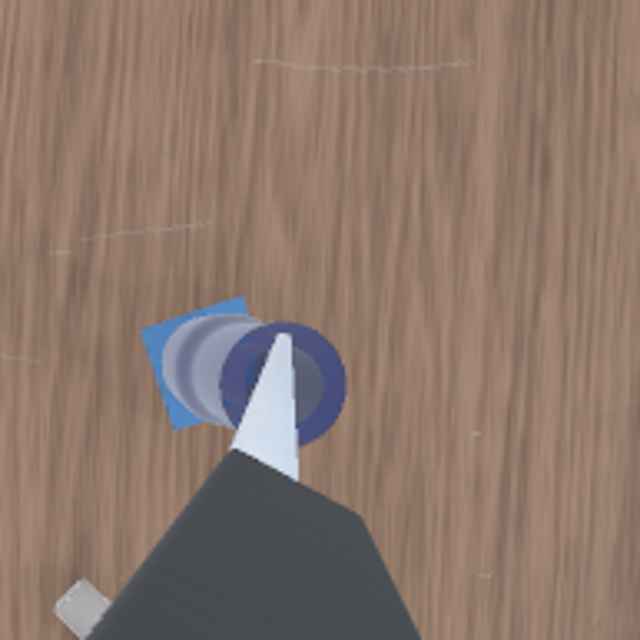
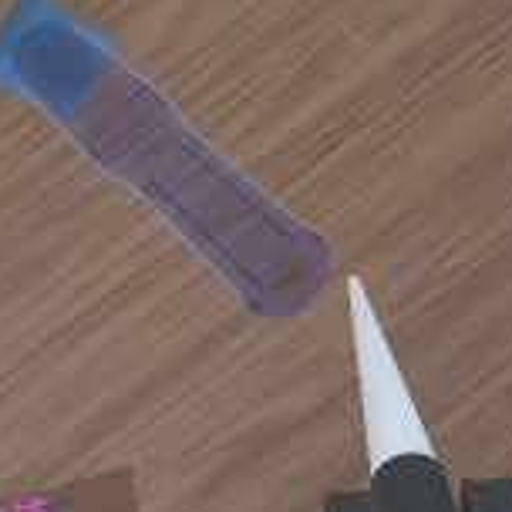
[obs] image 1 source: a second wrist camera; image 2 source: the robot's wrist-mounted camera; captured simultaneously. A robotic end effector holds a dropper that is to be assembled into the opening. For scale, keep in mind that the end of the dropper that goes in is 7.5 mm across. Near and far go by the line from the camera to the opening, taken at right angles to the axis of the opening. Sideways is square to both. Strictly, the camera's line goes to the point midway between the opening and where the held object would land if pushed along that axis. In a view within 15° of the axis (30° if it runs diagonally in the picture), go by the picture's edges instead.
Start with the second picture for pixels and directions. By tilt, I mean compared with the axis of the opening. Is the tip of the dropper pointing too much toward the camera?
No

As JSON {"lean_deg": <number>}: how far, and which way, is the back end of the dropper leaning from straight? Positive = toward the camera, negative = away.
{"lean_deg": 14}

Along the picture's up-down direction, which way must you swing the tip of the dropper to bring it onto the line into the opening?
Downward

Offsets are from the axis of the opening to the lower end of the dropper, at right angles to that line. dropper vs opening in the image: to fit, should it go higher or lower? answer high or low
low

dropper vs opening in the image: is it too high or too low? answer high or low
high
